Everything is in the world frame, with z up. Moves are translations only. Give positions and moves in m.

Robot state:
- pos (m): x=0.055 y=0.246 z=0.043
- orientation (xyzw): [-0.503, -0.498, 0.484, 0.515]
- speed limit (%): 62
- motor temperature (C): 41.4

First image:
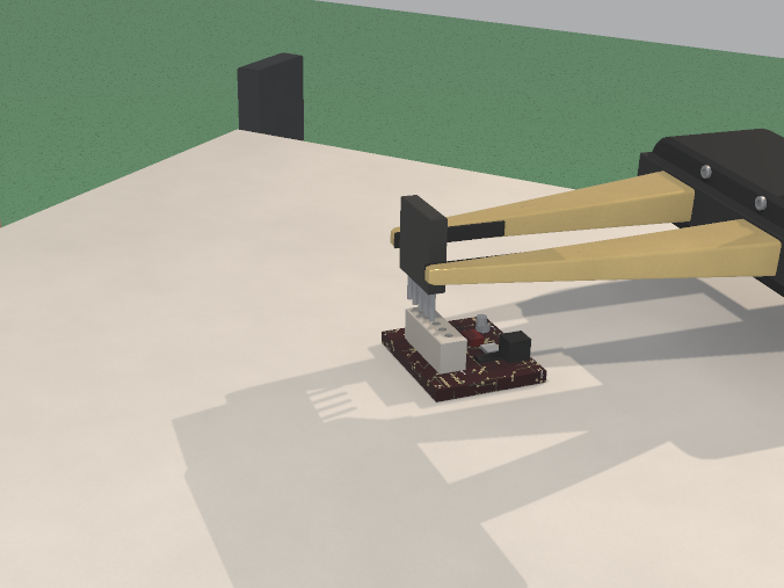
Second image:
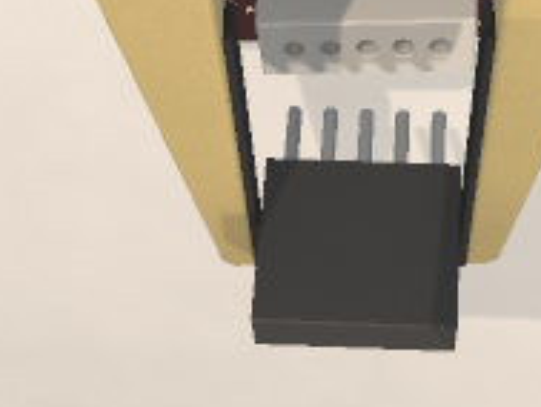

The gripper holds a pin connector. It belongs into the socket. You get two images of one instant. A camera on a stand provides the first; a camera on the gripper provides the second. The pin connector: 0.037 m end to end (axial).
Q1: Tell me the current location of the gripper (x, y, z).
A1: x=0.055 y=0.246 z=0.043
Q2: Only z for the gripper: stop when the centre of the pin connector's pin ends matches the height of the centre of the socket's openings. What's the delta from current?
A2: x=0.000 y=0.000 z=-0.006
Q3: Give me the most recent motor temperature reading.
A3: 41.4 C
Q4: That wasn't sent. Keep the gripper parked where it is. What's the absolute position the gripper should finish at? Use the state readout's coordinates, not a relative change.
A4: x=0.055 y=0.246 z=0.043
